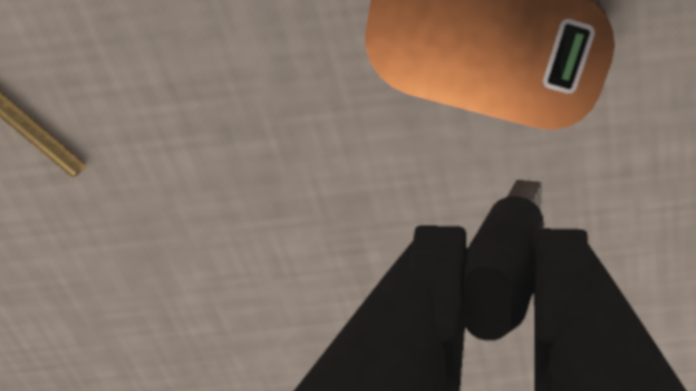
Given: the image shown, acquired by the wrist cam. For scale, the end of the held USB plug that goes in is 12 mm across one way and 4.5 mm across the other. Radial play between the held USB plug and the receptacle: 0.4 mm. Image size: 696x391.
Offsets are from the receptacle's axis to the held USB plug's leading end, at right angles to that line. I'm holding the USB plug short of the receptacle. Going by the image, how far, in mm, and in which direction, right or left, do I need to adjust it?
10.3 mm, right
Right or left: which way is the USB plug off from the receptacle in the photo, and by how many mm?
Left, 10.3 mm
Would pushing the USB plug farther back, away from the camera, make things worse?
Yes
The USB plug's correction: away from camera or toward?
Toward the camera.
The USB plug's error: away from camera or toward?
Away from the camera.
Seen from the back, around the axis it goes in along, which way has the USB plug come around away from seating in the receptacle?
Counterclockwise
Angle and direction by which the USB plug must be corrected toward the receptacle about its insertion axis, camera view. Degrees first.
14.1° clockwise
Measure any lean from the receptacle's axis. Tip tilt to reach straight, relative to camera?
11.5° toward the camera.
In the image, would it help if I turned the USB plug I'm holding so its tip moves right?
No
